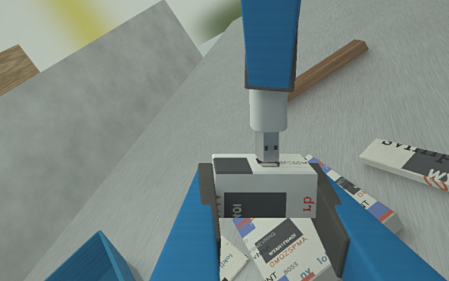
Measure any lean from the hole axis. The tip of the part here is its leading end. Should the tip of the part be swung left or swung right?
It should be swung left.
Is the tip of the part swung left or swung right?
It's swung right.
